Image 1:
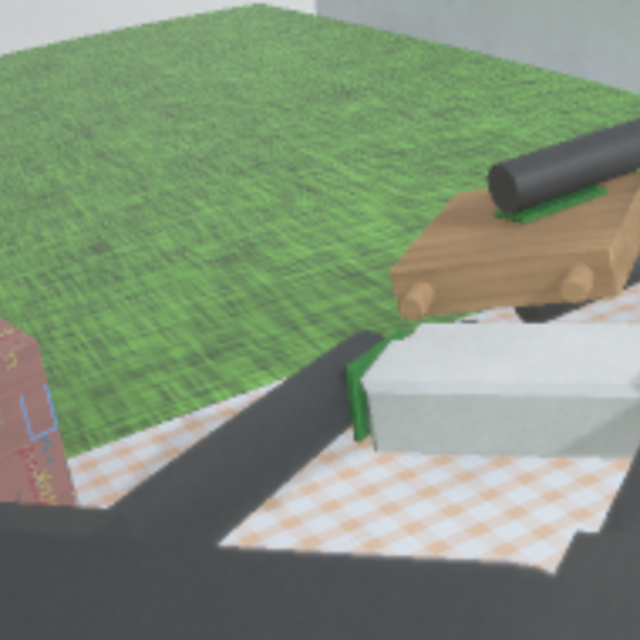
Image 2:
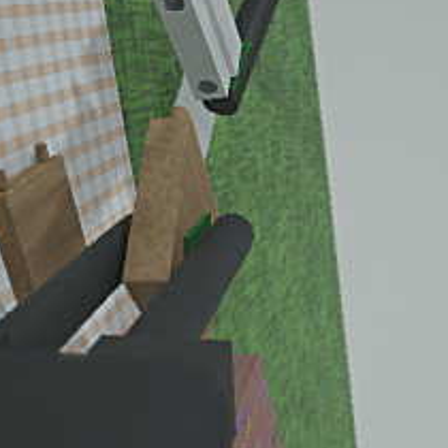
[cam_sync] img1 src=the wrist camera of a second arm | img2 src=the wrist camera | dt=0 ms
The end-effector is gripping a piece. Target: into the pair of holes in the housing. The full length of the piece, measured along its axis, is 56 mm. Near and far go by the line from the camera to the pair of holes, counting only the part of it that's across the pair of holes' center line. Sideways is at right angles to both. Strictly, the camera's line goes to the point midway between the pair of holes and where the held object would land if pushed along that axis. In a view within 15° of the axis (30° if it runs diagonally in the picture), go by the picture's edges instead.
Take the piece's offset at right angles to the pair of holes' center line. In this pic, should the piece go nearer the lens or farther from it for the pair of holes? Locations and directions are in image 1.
Nearer
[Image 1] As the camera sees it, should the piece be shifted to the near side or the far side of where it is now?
the near side
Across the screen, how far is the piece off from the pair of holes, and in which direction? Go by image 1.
13.4 mm to the left
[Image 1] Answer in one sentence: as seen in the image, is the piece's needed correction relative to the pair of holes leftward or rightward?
Its needed correction is rightward.
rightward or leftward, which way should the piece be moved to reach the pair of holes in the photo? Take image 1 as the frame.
rightward
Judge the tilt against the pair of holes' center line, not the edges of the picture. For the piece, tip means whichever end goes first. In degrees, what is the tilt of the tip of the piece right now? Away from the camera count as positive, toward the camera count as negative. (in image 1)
+2°
